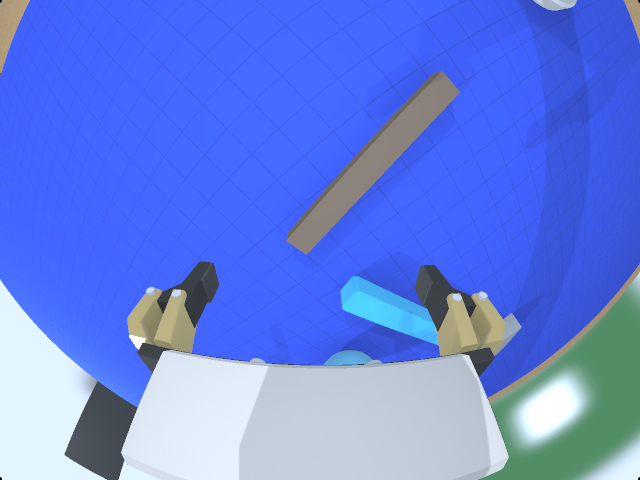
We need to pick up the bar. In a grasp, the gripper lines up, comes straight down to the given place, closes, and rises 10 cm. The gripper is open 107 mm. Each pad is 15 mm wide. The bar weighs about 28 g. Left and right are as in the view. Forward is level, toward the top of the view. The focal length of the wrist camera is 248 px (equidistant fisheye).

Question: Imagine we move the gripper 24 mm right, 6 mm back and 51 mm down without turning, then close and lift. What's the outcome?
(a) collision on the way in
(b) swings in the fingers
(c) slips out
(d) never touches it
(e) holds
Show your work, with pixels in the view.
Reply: Open fingertips: (275, 237) and (422, 239)
Their height above the table: 5 mm
Way in: clear.
The fingers overlap it by 7 mm from their tips.
Width at the pads: 26 mm
Once gripped, the pads press on it head-on.
Weight: about 28 g
Center of mass: (370, 162), 67 mm horizontally from the middle of where it's gripped
The pads can hold that.
Answer: e

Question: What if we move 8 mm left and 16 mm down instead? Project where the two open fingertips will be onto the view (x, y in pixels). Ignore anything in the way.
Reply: (213, 257) and (396, 260)

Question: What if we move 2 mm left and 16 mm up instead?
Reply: (202, 293) and (422, 296)
